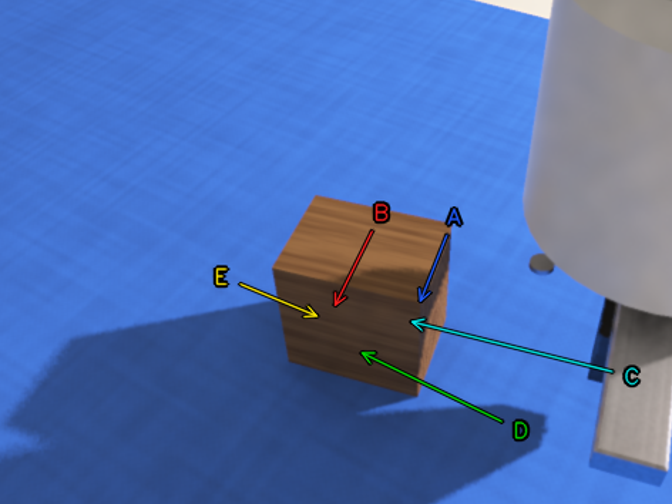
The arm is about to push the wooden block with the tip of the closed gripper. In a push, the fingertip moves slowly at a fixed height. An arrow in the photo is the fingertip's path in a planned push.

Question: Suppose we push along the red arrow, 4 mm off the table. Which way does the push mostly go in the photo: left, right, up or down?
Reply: down

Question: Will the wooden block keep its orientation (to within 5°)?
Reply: No
